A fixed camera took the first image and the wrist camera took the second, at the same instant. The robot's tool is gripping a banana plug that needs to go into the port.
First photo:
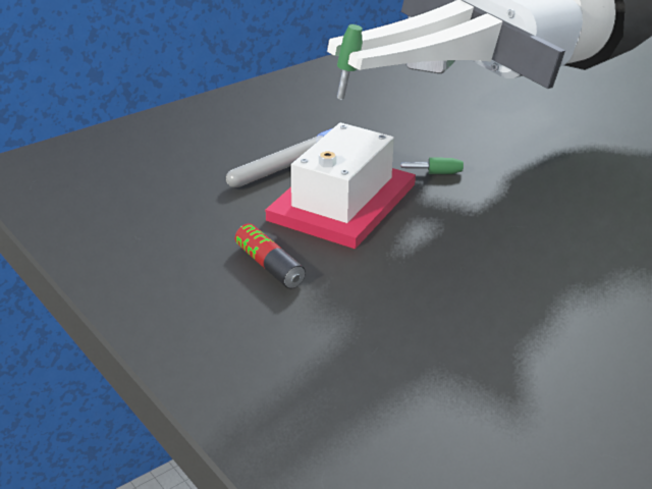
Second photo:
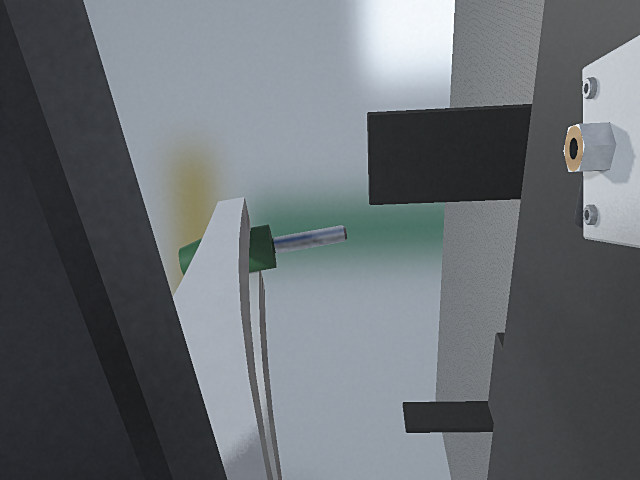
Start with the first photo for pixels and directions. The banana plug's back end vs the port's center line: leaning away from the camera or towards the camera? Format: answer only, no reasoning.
Away
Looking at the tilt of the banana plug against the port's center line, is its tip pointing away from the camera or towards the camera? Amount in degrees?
Towards, 1.6°
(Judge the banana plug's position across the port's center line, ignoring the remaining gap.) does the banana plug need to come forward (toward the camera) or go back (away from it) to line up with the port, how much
back, 22.7 mm
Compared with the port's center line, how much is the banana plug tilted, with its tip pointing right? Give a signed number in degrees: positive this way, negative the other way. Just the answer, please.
-9.7
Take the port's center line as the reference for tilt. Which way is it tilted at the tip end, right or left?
left
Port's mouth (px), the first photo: x=327, y=154
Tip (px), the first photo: x=340, y=98
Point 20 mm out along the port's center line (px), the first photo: x=328, y=123
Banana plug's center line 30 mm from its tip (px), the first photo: x=351, y=45
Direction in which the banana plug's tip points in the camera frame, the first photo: [-0.18, 0.82, 0.54]
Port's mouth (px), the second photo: x=573, y=148
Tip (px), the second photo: x=346, y=232
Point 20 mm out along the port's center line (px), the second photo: x=472, y=153
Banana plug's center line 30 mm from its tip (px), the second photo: x=222, y=255
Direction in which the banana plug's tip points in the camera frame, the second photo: [0.98, -0.18, 0.02]
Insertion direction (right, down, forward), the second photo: [1.00, -0.04, -0.07]
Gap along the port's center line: 0.0466 m
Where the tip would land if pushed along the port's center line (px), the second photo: x=544, y=225
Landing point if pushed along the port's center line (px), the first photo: x=338, y=174
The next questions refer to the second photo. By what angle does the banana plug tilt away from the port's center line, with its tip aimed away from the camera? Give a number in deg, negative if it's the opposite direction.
5.9
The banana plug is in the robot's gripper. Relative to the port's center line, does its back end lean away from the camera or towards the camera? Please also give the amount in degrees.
Towards, 5.9°
